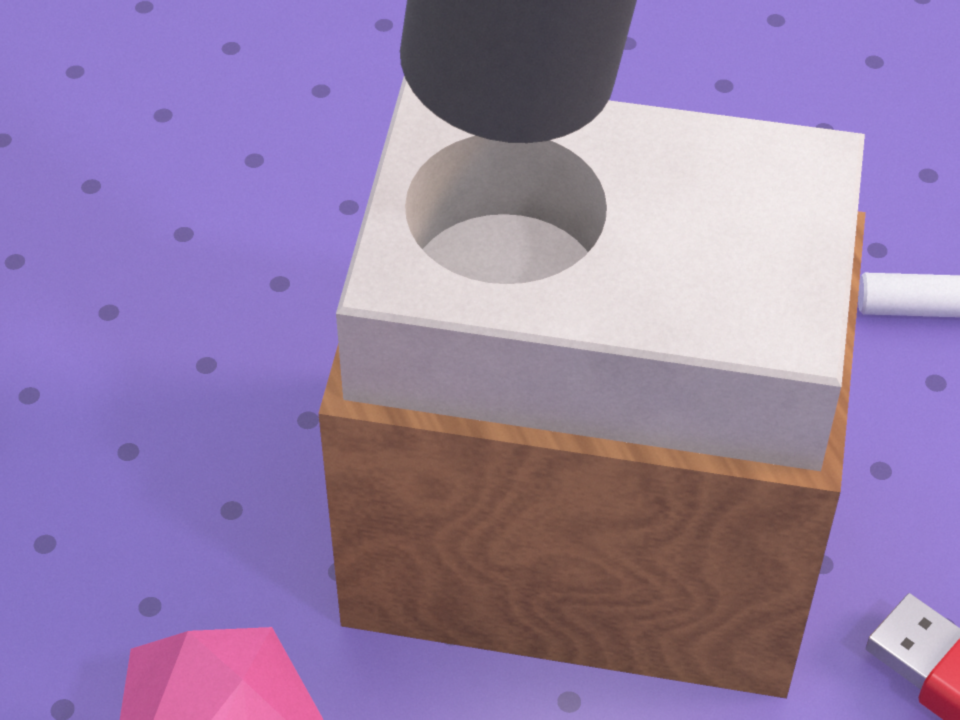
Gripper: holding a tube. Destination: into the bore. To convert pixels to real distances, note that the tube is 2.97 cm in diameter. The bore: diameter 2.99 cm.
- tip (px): (507, 61)
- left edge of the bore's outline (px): (405, 204)
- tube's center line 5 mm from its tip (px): (513, 35)
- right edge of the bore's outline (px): (606, 207)
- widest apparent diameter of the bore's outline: 201 px
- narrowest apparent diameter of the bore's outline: 151 px
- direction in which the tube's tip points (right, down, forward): [-0.13, 0.59, 0.80]
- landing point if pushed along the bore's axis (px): (505, 205)
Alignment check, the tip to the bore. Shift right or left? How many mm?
0.1 mm right
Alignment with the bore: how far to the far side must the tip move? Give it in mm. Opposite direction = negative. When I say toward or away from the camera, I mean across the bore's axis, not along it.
0.0
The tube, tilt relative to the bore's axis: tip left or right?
left
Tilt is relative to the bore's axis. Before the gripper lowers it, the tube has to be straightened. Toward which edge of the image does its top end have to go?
Left
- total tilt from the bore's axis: 8°
